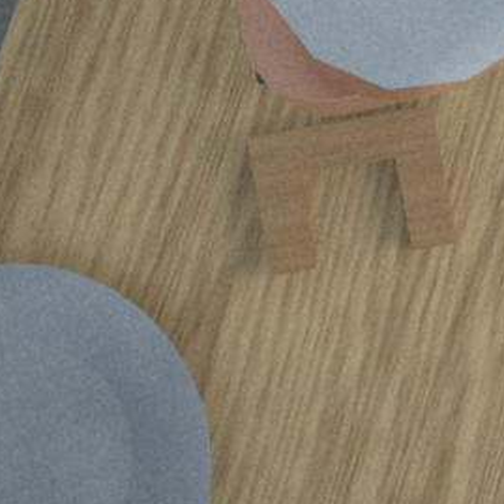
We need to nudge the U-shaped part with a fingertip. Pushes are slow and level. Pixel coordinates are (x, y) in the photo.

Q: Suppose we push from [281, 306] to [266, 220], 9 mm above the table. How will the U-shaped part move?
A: It slides, and turns clockwise by about 20° (seen from above).
